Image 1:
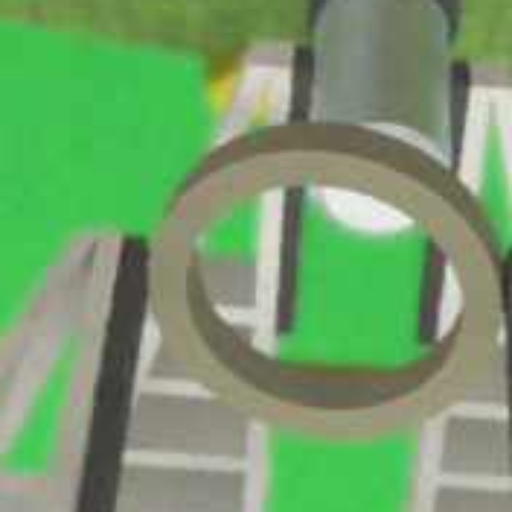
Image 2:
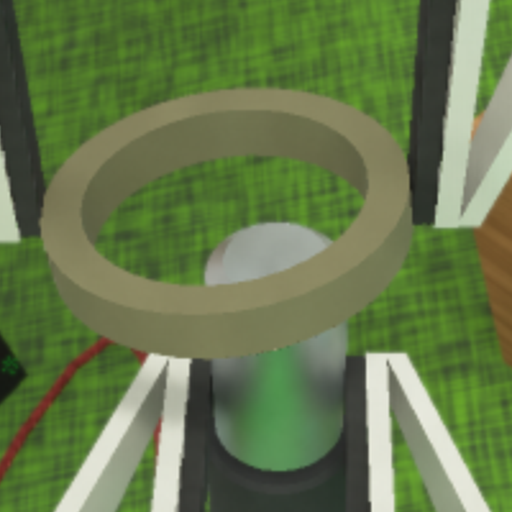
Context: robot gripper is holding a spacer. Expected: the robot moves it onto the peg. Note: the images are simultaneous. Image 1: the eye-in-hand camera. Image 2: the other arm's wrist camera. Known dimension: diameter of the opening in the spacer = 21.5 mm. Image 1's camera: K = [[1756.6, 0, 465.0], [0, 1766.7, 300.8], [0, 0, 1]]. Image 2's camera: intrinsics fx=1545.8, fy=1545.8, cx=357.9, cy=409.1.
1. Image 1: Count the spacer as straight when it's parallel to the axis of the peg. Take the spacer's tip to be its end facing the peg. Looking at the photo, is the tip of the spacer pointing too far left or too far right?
It's pointing too far right.
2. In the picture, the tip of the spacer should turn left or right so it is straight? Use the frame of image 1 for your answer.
left
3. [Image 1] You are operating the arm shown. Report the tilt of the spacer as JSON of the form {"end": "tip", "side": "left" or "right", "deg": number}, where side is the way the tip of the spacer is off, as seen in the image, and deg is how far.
{"end": "tip", "side": "right", "deg": 6}
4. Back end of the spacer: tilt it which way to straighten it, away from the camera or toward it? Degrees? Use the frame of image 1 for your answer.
Away from the camera, 8°
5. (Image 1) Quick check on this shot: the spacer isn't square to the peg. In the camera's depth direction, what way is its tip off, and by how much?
Away from the camera, 8°
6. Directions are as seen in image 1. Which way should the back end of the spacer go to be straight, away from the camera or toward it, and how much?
Away from the camera, 8 degrees.
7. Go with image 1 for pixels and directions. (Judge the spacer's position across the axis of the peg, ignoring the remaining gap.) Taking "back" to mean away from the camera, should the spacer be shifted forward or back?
forward
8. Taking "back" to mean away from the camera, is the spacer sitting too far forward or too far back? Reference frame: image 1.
too far back
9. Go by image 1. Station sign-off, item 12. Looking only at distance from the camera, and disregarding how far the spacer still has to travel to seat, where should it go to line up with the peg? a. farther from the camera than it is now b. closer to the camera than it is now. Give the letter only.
b
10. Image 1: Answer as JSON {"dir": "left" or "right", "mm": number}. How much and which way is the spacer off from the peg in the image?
{"dir": "left", "mm": 3}
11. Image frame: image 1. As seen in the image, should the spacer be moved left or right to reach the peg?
Right
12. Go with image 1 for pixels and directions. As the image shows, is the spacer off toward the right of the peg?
No
